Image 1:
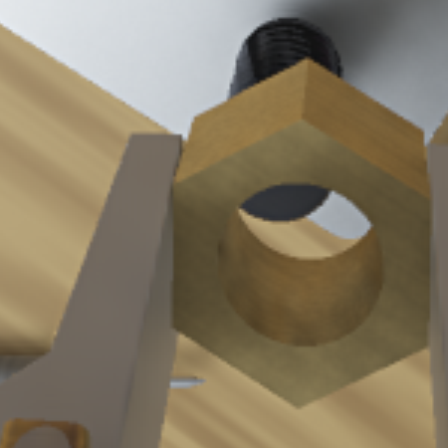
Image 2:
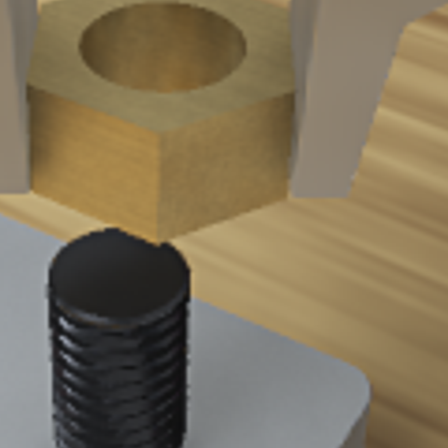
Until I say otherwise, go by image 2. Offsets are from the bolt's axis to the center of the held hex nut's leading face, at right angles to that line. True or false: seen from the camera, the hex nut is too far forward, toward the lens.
False
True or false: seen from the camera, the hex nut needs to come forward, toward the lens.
True
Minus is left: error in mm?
4.5 mm
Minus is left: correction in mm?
-4.5 mm
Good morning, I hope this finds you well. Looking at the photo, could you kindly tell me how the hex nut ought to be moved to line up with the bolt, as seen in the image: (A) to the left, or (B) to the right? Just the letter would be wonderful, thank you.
A
